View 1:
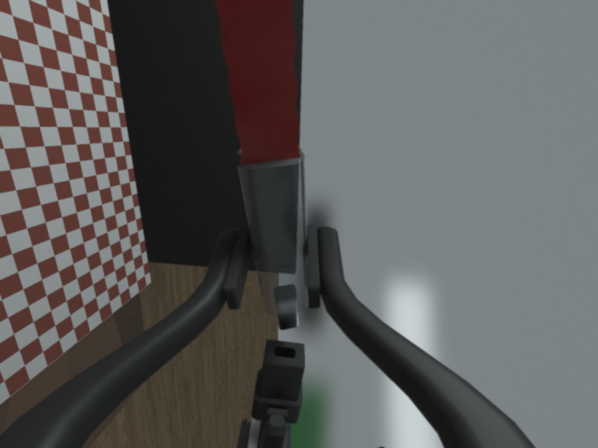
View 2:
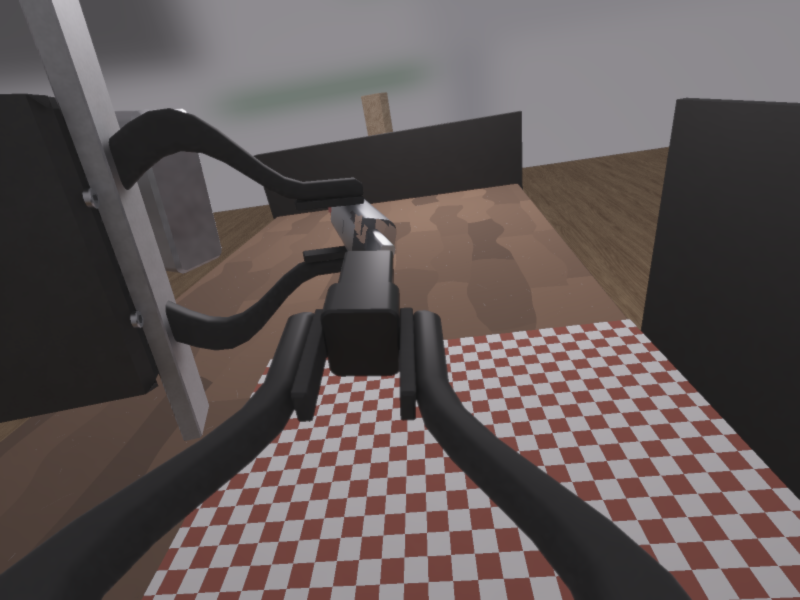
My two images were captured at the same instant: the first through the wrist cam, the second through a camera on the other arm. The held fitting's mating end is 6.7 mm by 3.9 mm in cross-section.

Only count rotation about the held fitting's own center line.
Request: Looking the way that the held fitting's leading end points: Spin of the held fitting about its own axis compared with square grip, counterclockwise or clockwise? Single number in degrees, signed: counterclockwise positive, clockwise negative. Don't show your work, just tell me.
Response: 12
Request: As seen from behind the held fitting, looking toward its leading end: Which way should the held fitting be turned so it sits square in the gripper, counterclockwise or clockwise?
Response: Clockwise
